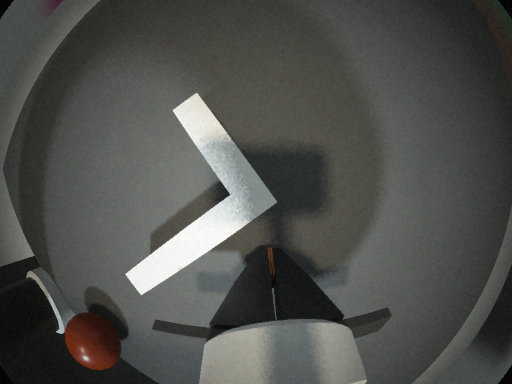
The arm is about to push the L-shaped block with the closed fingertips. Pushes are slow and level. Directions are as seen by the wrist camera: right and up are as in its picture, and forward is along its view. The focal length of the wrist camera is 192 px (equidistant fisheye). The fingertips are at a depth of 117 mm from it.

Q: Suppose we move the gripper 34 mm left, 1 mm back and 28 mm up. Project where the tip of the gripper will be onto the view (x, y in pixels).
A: (214, 211)

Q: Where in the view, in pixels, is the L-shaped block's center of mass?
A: (203, 206)

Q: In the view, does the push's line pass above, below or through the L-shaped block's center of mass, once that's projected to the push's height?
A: Through it

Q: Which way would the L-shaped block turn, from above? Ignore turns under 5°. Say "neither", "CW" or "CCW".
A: neither
